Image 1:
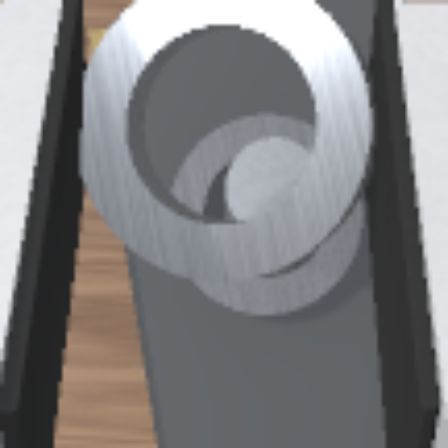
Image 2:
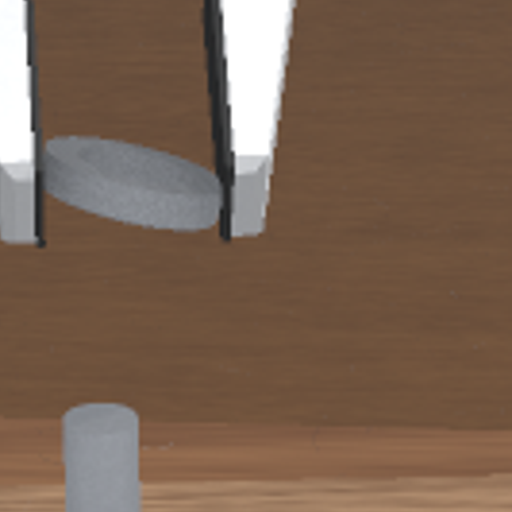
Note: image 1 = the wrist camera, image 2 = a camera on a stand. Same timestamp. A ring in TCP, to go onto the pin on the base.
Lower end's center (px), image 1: [234, 123]
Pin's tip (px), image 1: [275, 187]
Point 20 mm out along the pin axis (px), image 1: [283, 163]
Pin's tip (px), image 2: [100, 419]
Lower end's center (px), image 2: [127, 201]
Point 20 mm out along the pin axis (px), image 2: [95, 273]
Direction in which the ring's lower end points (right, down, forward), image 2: [-0.24, 0.90, 0.38]
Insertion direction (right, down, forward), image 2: [-0.02, 0.84, 0.54]
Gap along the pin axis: 30.3 mm
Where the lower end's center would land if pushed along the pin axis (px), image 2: [133, 424]
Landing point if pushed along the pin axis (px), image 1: [232, 167]
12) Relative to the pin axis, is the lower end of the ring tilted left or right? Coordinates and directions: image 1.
Right
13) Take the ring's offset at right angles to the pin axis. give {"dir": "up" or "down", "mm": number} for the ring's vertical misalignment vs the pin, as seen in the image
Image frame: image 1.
{"dir": "up", "mm": 1.9}
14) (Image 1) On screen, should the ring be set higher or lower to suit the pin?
lower
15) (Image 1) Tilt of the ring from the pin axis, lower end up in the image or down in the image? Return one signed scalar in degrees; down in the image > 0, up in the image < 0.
-8
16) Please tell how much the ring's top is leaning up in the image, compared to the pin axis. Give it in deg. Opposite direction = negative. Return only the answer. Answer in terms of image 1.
-8
